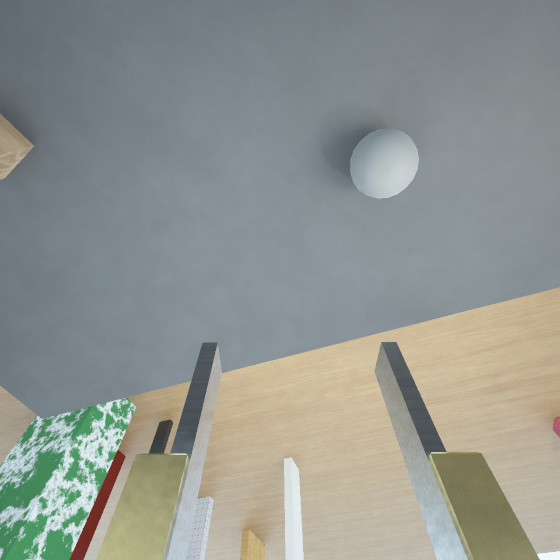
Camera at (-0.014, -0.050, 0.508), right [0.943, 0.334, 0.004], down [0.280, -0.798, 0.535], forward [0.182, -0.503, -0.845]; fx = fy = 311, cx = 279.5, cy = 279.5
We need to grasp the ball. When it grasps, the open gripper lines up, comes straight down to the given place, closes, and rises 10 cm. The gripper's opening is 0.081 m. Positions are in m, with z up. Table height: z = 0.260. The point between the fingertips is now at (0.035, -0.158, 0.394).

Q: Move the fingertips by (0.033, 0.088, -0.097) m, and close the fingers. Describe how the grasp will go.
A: It slips out of the fingers as they lift.

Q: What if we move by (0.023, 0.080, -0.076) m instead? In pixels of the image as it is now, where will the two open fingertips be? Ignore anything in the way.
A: (308, 183) and (442, 183)

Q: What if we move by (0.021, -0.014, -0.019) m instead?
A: (253, 358) and (388, 358)

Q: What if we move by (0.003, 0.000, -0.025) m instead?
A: (231, 327) and (370, 326)

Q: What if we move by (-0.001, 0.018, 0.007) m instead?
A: (224, 342) and (398, 341)
